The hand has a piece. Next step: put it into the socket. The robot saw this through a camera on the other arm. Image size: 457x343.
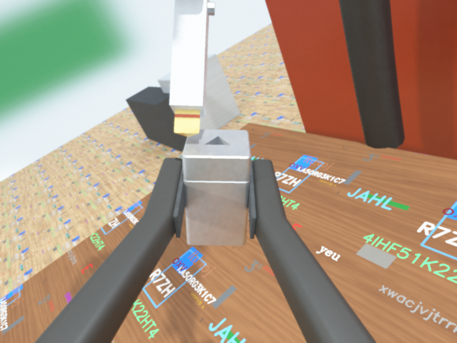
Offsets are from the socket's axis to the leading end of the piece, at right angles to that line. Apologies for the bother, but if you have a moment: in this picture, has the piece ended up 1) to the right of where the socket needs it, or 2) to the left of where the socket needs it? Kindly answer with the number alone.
2
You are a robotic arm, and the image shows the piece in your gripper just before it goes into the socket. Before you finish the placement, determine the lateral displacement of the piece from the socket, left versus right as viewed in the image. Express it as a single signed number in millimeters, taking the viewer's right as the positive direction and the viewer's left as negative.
-10 mm
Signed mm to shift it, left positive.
-10 mm
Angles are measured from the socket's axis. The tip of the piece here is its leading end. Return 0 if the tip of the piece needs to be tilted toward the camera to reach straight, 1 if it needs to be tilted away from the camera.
1
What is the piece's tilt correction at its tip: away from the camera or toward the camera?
The tip needs 34.3° away from the camera.
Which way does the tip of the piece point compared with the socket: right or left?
Left
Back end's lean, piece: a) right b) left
a
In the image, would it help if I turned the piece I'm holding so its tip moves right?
Yes
